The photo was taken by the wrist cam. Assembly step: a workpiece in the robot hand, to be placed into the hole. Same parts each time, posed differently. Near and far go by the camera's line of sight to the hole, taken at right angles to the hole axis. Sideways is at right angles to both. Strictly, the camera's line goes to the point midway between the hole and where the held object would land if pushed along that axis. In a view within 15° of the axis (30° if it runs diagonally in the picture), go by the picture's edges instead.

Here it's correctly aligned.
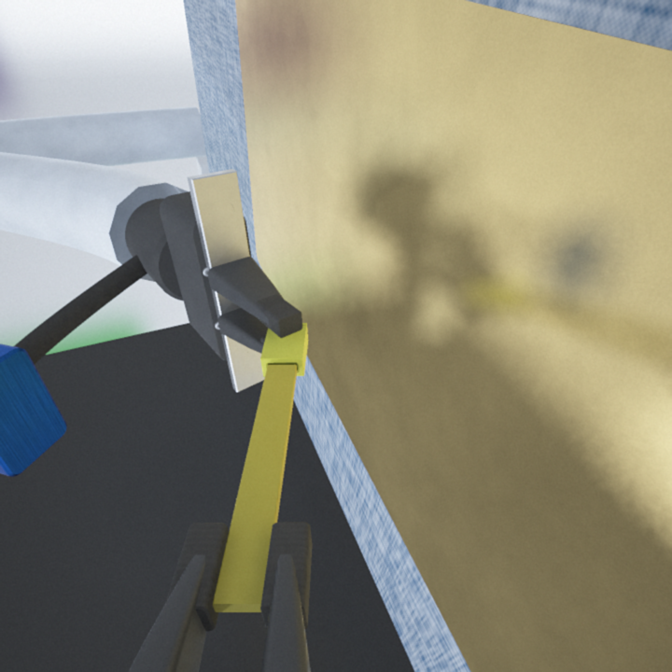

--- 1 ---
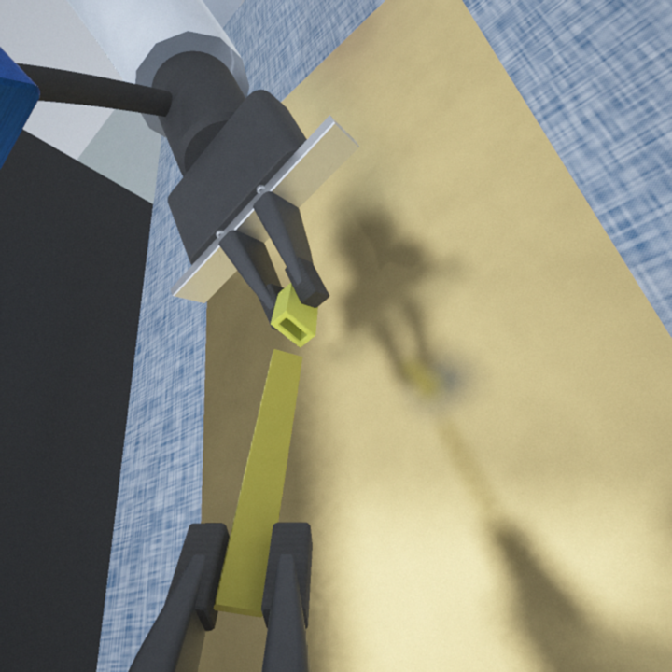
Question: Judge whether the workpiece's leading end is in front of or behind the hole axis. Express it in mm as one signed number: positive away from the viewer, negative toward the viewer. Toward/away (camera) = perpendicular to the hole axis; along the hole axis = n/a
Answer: +3.6

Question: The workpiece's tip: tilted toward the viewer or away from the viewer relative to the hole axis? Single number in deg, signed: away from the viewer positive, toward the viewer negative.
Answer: -5.6

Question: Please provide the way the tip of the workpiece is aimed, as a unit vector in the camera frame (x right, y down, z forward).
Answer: [0.04, -0.64, 0.77]

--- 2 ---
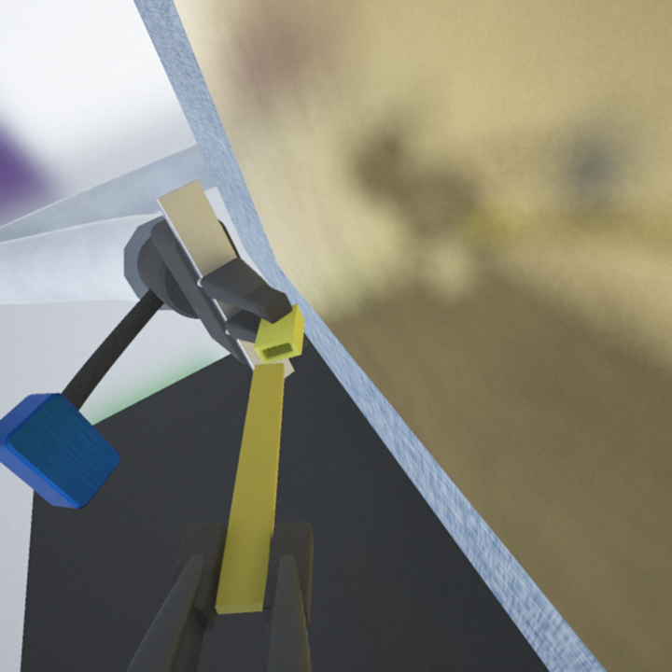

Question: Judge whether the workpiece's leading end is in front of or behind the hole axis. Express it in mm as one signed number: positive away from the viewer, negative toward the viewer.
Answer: +5.3

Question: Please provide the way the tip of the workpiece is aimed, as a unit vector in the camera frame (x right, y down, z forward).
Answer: [-0.06, -0.57, 0.82]

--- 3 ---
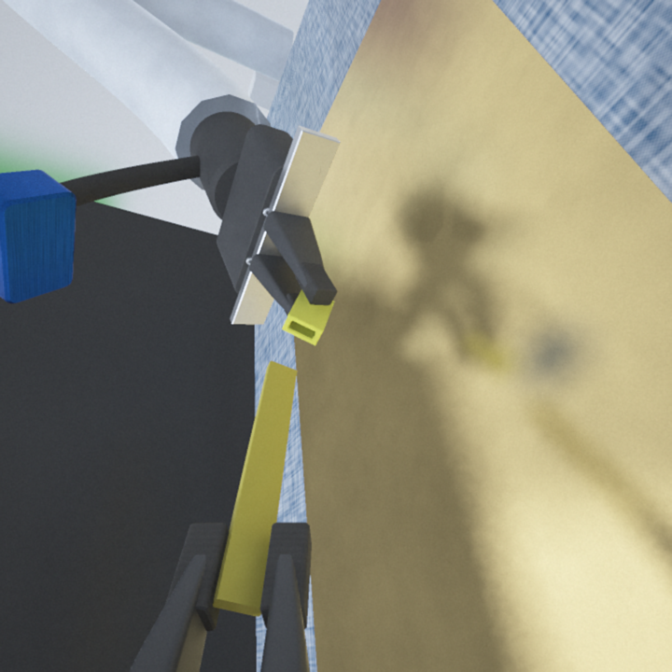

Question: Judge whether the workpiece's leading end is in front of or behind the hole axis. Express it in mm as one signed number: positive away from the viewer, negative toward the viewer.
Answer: +3.8

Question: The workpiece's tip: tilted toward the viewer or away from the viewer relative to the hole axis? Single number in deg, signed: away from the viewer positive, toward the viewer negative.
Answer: +4.8

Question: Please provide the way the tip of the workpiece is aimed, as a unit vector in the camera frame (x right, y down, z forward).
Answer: [0.01, -0.56, 0.83]

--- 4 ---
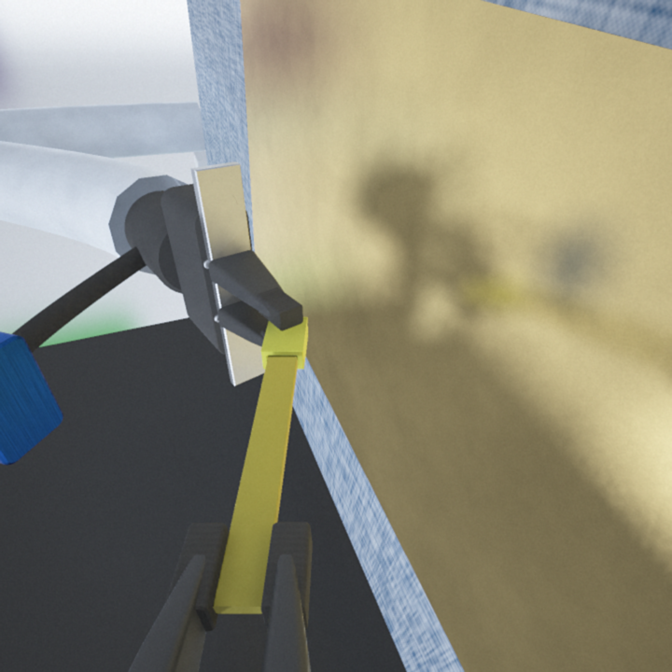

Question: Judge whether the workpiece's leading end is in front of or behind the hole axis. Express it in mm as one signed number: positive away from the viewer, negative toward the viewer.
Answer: -2.4

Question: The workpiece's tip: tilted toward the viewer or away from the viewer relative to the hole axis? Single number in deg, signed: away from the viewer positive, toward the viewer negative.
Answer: -3.5

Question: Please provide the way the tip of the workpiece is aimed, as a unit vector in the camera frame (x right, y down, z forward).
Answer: [0.02, -0.61, 0.79]

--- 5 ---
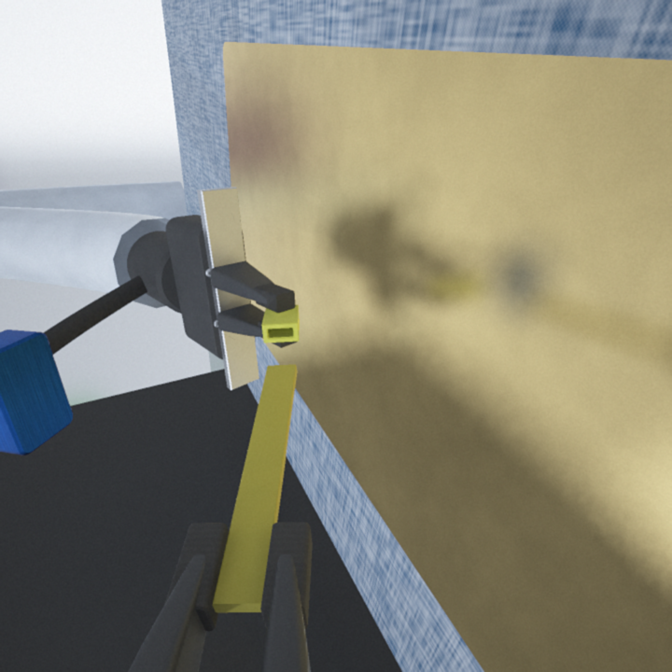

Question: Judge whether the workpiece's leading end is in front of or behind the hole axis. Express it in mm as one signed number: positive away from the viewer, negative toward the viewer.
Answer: +0.9

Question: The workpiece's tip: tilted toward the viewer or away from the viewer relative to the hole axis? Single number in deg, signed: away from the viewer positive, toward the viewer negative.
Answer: -11.2

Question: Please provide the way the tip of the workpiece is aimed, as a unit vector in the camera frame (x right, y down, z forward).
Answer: [0.01, -0.56, 0.83]

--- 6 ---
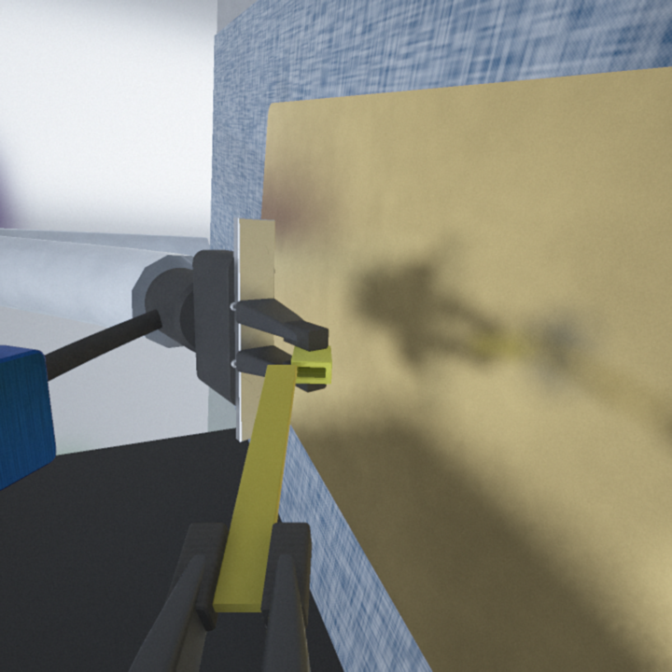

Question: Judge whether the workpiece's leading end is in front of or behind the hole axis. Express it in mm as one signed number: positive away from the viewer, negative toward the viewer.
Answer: -0.5

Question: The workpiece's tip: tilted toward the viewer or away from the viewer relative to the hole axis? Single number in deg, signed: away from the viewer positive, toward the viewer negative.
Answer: -20.5

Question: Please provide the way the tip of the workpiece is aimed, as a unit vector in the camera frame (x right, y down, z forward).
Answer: [0.01, -0.56, 0.83]

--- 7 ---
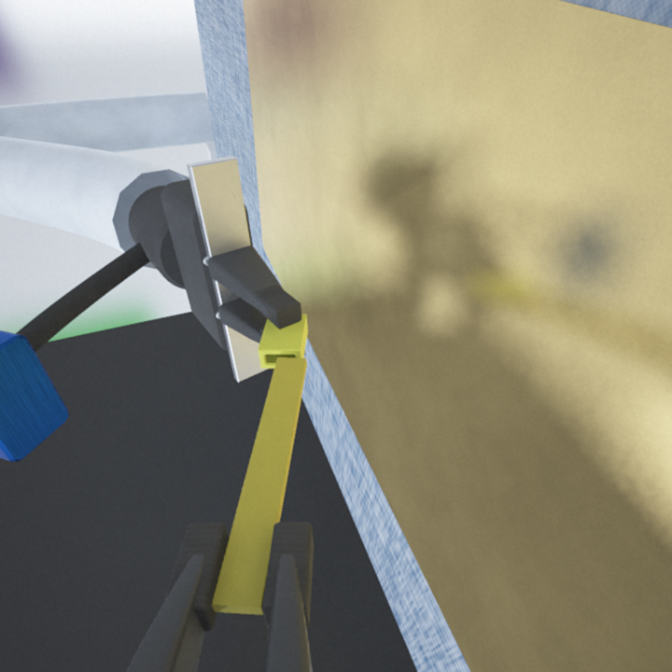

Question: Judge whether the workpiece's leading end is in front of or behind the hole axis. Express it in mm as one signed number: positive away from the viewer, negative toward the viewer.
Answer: -1.2

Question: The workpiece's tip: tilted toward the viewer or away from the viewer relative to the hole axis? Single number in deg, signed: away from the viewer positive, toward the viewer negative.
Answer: -2.0

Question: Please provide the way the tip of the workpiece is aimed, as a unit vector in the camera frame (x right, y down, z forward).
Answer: [0.06, -0.61, 0.79]
